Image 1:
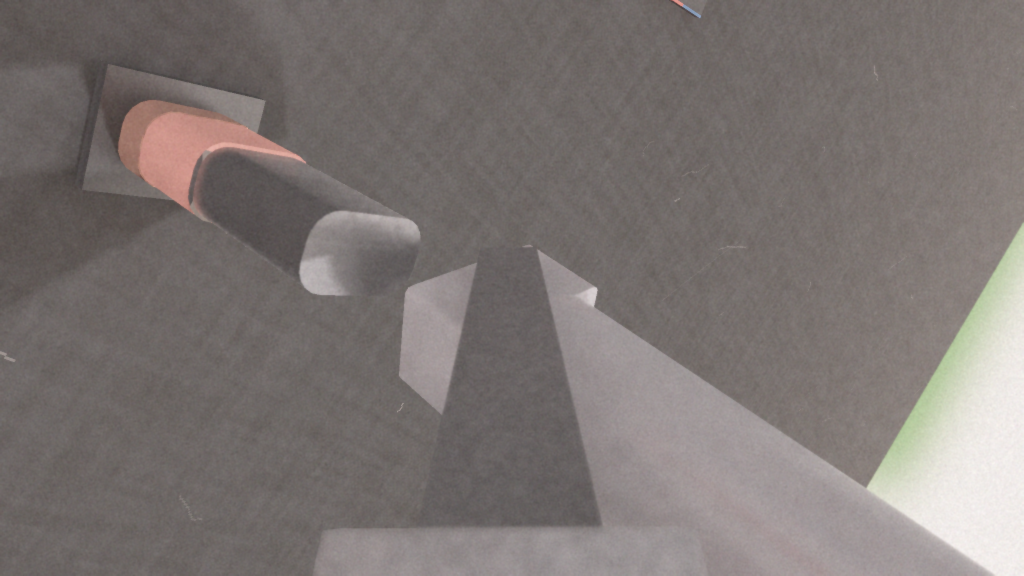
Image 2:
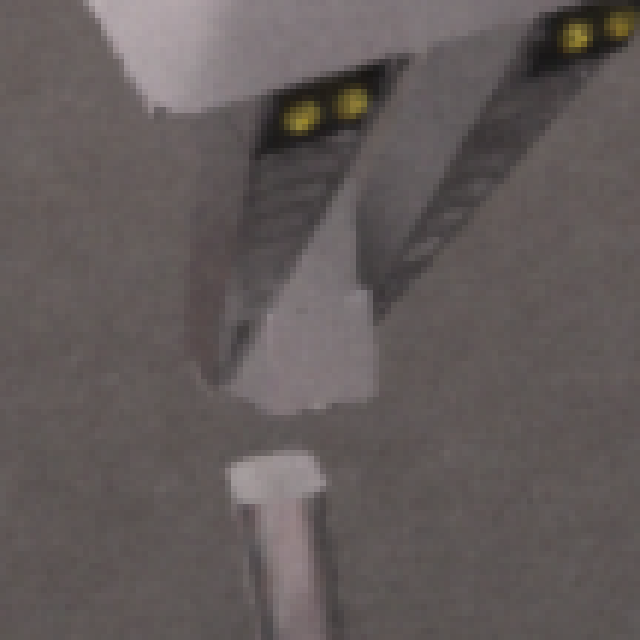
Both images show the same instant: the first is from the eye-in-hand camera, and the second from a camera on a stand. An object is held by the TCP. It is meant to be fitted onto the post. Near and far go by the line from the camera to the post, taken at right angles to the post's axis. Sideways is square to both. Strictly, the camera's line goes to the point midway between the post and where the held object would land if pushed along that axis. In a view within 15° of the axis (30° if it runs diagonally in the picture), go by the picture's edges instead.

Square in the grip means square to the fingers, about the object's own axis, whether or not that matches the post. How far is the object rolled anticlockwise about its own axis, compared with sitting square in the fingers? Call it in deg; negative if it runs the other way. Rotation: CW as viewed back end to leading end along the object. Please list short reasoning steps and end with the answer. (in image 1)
Across its leading end, its midline runs from [461, 352] to [472, 263]
Square in the fingers, that would run from [465, 349] to [466, 265]
So it's rolled about 7° clockwise
So: -7

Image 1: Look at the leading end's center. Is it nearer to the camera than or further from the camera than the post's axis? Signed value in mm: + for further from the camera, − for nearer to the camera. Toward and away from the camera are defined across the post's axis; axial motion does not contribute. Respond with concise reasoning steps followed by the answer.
Image 1: leading end at [466, 309], post at [363, 255]
Image 2: leading end at [288, 386], post at [275, 477]
Let g be the gap along the axis, d the offset away from image 1's camera, and s the offset downward in image 1
s ≈ -1.2 mm
In image 1 it looks 18.2 mm out along the axis: 0.69 g + 0.72 d = 18.2
In image 2 it looks 12.9 mm out along the axis: 0.95 g + 0.3 d - 0.09 s = 12.9
Solving: g = 7.9 mm, d = 17.7 mm
So: +17.7

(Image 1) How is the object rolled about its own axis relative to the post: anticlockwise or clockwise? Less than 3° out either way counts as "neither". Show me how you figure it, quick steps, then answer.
Across its leading end, its midline runs from [461, 352] to [472, 263]
Matched to the post, that would run from [447, 355] to [486, 260]
So it's rolled about 21° anticlockwise
So: Anticlockwise
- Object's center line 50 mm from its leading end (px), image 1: [721, 503]
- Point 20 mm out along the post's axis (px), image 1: [452, 310]
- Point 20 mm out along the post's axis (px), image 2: [253, 344]
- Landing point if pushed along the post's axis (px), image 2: [296, 437]
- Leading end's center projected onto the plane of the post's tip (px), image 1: [434, 289]

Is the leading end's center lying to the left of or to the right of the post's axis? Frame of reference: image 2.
Right
